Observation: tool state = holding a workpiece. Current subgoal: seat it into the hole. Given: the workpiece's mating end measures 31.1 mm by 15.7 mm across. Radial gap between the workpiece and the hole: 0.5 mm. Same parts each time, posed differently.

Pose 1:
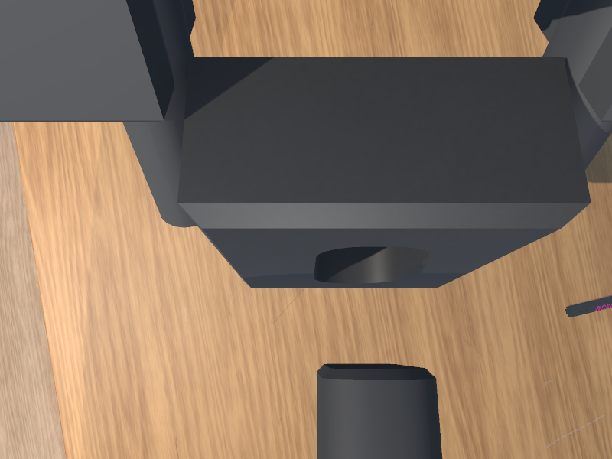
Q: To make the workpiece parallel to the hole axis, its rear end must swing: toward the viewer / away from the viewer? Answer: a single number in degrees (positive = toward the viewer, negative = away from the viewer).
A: 0.0
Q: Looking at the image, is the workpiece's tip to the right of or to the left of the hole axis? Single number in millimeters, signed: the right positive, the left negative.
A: 0.0
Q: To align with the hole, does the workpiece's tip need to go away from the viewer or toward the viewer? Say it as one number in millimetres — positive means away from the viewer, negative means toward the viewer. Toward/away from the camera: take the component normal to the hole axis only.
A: 0.0
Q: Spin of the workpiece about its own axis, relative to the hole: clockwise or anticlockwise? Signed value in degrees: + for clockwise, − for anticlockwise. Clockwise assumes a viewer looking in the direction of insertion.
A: 0.0
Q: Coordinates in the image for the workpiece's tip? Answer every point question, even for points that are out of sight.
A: (367, 365)

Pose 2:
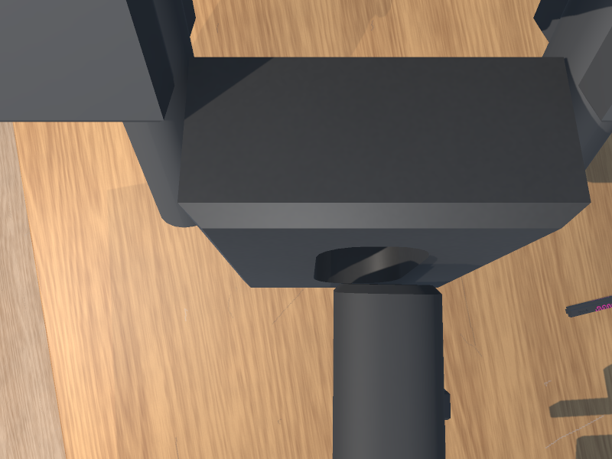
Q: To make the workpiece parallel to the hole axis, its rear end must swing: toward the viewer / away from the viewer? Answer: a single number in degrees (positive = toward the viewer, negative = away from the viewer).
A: +8.7
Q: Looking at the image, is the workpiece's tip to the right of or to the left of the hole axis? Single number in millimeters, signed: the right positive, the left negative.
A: +2.6
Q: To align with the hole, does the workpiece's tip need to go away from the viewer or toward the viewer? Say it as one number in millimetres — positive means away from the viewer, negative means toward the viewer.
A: -2.0
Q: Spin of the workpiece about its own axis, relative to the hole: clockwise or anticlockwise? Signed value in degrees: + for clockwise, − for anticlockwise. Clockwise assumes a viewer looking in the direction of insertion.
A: -3.2
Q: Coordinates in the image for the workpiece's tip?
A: (380, 284)

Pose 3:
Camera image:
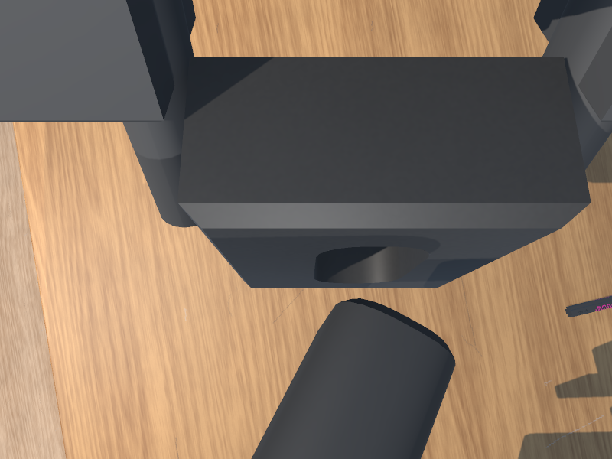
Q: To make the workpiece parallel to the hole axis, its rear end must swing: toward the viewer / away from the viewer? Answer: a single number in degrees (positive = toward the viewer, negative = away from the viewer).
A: -14.7
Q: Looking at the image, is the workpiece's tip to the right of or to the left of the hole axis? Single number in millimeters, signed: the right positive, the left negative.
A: +1.7
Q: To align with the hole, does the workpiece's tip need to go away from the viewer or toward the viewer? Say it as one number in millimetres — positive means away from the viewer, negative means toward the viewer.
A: +8.4
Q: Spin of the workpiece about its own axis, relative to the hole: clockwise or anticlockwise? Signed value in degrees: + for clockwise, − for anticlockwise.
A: +3.4
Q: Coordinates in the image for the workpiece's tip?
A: (377, 338)

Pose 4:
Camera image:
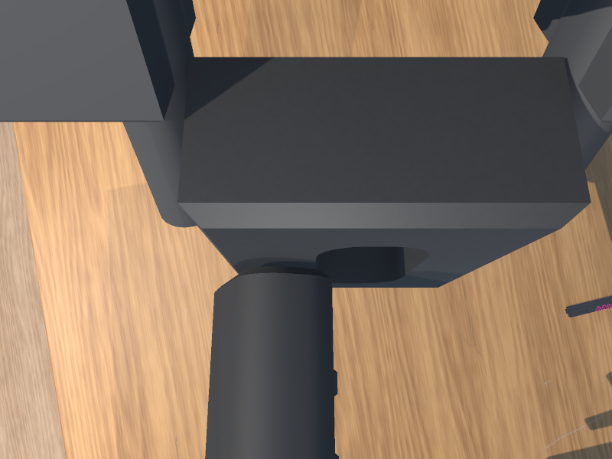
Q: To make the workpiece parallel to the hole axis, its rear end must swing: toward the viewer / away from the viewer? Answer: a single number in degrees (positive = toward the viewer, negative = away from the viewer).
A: 0.0
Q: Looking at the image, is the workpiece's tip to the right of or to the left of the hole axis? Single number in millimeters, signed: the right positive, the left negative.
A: -16.8
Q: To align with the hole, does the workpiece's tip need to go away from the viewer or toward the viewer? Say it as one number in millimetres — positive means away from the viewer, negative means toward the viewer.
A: -5.2
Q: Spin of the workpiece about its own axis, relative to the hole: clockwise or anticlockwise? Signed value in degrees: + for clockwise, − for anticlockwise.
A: +21.6
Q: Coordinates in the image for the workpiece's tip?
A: (267, 281)

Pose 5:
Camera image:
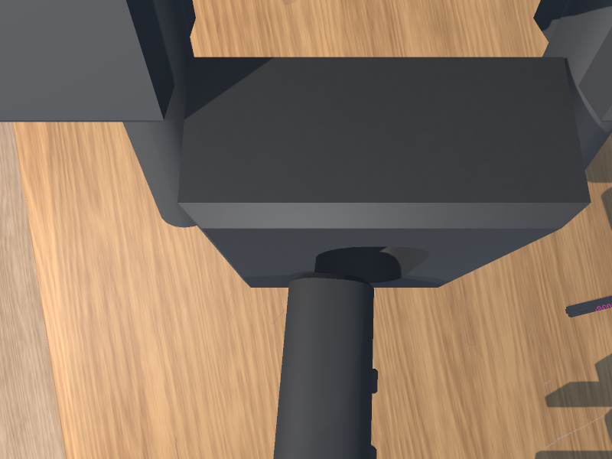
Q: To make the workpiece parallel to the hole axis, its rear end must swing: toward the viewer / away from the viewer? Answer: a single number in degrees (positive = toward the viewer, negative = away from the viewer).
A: -5.5
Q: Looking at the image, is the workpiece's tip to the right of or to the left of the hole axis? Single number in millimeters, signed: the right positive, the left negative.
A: -6.6
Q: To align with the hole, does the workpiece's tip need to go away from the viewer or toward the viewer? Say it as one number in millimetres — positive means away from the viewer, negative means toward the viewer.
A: -16.1
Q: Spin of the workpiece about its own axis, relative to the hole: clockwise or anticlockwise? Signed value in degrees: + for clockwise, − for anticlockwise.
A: +0.2
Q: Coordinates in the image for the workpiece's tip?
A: (328, 291)

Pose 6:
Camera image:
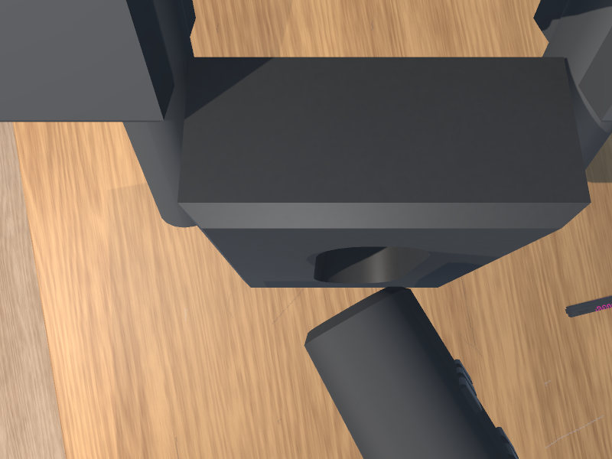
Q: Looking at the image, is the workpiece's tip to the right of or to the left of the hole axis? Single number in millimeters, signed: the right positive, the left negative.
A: -0.9
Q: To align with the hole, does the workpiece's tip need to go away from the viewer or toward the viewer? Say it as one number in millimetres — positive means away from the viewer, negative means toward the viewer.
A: +2.3
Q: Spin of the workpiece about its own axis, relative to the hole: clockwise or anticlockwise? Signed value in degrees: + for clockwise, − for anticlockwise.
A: -19.1
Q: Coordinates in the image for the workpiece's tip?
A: (359, 307)

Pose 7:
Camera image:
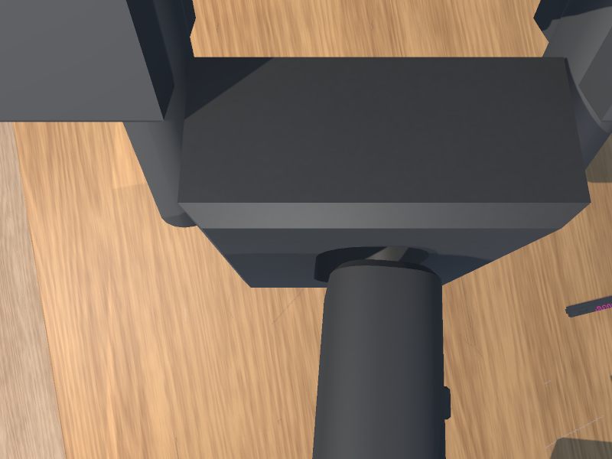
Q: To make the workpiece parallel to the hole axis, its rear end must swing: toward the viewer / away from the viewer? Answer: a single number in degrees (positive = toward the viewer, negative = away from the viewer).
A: -5.6
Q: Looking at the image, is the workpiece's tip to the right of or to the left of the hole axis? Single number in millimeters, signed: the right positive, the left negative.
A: +1.7
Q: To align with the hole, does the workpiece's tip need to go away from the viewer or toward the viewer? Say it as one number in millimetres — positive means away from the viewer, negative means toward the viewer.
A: +1.2
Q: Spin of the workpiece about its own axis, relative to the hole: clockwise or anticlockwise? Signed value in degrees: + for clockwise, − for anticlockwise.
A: 0.0
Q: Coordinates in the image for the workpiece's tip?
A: (374, 285)

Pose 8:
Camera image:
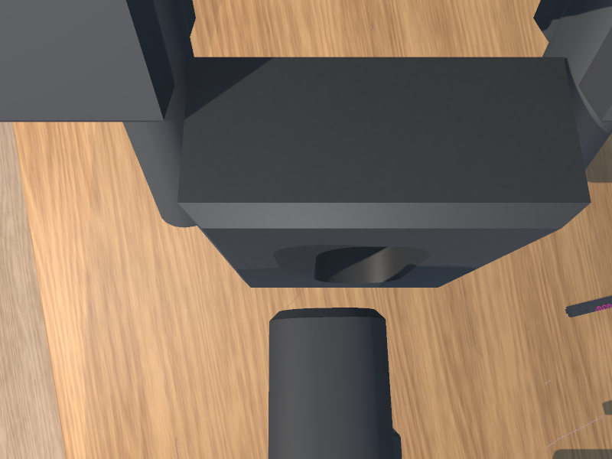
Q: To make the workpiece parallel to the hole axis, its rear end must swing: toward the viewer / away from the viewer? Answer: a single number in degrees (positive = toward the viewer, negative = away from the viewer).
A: -0.1
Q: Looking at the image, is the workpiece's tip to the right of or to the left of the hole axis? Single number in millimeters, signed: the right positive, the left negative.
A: -6.2
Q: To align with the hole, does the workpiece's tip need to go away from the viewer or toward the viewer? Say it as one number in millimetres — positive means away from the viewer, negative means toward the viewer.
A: +4.2
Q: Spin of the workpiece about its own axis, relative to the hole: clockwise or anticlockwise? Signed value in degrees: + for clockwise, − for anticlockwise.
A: -3.0
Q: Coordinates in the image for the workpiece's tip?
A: (326, 316)
